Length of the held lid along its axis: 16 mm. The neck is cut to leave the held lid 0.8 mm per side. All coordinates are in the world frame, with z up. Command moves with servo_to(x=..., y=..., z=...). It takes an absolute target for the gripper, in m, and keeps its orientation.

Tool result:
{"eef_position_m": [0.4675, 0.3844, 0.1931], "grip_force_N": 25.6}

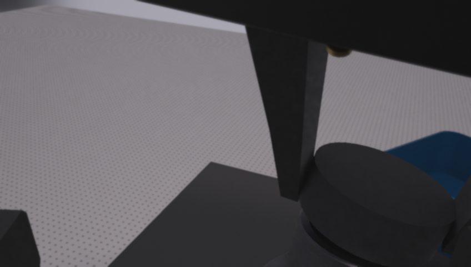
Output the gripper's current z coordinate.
0.1931 m
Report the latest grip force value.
25.6 N
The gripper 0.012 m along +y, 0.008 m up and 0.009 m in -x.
servo_to(x=0.4585, y=0.3964, z=0.2011)
